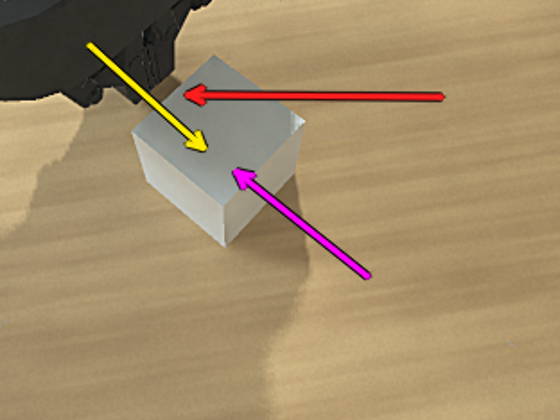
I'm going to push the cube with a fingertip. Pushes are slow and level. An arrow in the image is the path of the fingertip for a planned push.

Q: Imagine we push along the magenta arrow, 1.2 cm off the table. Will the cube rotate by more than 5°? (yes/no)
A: no

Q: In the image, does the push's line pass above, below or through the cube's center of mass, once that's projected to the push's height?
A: Through it

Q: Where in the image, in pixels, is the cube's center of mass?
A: (219, 153)

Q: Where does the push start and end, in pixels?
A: From (367, 276) to (236, 172)
